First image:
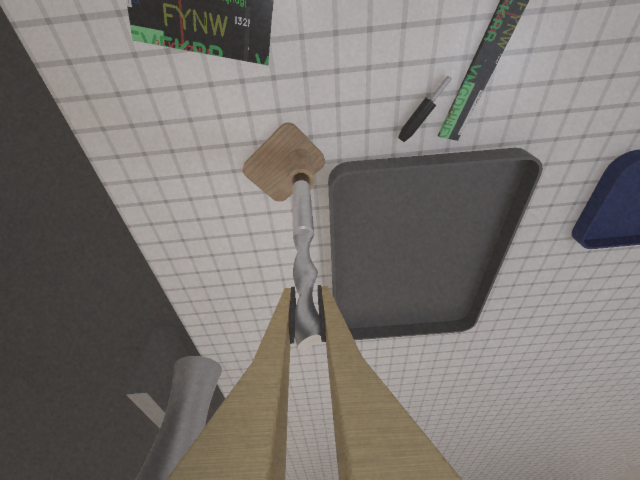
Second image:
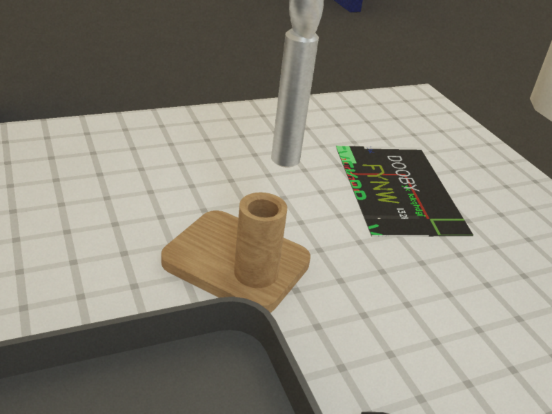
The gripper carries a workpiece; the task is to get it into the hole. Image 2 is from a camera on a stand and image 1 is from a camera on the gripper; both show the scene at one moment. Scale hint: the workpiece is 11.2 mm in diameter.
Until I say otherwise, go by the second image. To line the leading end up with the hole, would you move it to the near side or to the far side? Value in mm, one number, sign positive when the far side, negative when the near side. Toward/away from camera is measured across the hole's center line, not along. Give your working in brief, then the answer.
The second image: leading end at [285, 161], hole at [263, 206]
The first image: leading end at [301, 187], hole at [300, 181]
Let g be the gap along the axis, d the offset away from the second image's camera, and s the offset to the right in the second image
s ≈ 6.4 mm
In the second image it looks 18.0 mm out along the axis: 0.81 g + 0.59 d - 0.01 s = 18.0
In the first image it looks 0.1 mm across the axis (right is positive): -0.93 d + 0.36 s = 0.1
Solving: g = 20.6 mm, d = 2.4 mm
=> -2.4

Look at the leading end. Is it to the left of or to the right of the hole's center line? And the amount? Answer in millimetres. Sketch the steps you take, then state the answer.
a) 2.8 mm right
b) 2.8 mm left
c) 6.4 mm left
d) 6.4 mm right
Leading end at [285, 161], hole at [263, 206]
Gap along the axis ≈ 20.6 mm
Pushed straight in, it lands at [279, 204]
Its miss has a component of 15.9 px right
Scale that way ≈ 2.5 px/mm
Offset = 15.9 / 2.5 = 6.4 mm
=> d

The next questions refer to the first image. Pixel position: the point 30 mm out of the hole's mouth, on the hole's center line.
[301, 204]

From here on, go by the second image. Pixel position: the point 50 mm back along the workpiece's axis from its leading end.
[302, 34]

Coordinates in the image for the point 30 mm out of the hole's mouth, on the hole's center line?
[270, 141]

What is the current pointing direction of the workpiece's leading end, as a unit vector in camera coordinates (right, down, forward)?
[-0.10, 0.80, 0.60]

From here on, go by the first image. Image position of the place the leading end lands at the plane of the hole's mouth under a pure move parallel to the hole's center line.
[300, 172]
